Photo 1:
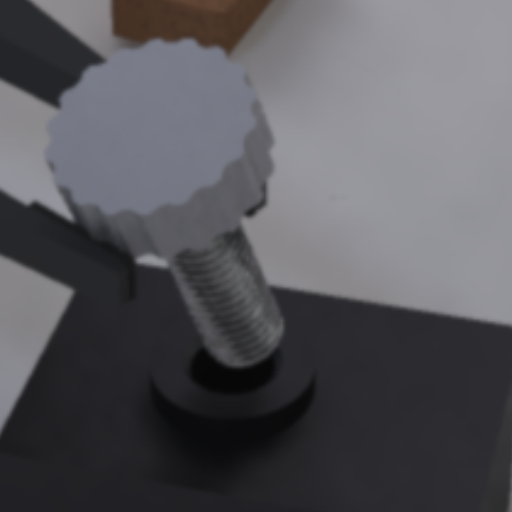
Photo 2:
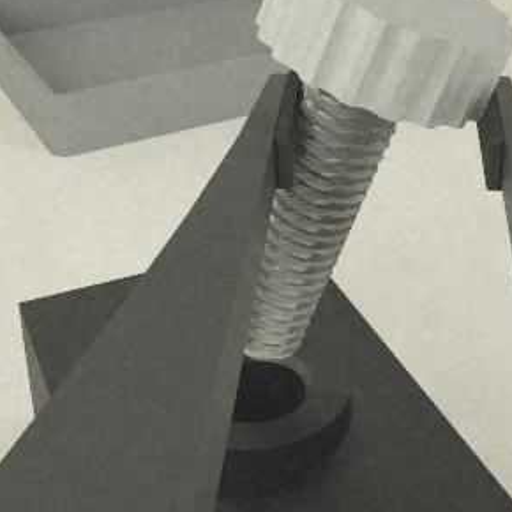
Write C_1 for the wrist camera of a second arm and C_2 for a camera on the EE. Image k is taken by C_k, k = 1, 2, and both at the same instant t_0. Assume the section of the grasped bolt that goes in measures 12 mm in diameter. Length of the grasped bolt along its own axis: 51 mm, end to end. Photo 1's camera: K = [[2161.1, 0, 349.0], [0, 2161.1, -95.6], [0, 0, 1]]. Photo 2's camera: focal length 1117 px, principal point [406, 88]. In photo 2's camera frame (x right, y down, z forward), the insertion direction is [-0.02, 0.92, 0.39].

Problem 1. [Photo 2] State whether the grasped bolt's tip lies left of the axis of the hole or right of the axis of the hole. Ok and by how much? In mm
0 mm
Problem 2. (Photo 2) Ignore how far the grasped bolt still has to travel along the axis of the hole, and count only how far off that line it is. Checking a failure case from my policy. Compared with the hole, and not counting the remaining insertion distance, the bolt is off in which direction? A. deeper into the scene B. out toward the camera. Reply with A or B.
A
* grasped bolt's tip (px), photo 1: [244, 333]
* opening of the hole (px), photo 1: [232, 360]
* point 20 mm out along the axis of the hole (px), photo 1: [232, 254]
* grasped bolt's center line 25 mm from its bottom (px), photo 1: [201, 237]
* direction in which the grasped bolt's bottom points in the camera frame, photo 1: [0.21, 0.68, 0.71]
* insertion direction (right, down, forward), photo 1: [-0.02, 0.87, 0.49]
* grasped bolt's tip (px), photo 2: [256, 332]
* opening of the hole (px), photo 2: [256, 384]
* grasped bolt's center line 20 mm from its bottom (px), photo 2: [309, 207]
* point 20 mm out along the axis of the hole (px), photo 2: [250, 253]
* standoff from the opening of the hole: 7 mm
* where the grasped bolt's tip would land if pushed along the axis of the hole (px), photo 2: [258, 373]
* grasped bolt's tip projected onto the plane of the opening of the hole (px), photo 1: [245, 367]
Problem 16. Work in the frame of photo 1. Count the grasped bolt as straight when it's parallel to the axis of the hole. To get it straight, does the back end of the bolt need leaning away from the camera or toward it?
Away from the camera
